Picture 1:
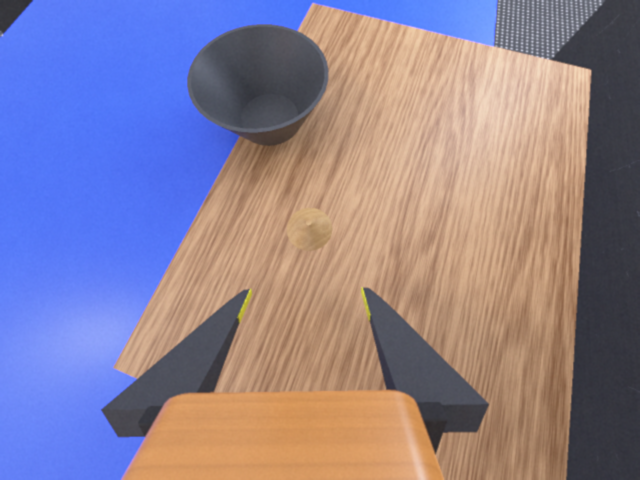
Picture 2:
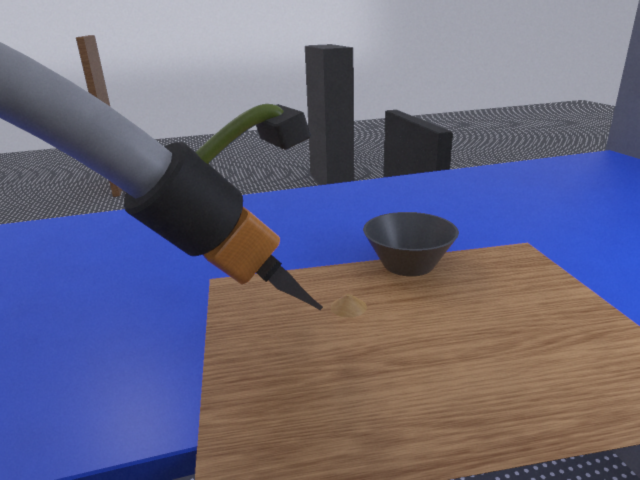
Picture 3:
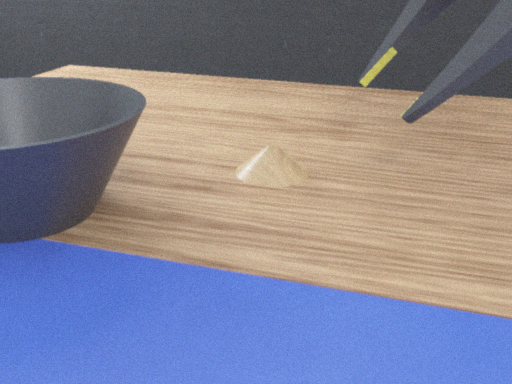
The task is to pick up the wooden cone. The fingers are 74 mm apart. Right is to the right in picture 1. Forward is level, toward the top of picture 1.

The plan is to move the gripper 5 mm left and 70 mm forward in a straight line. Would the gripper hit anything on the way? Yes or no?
No
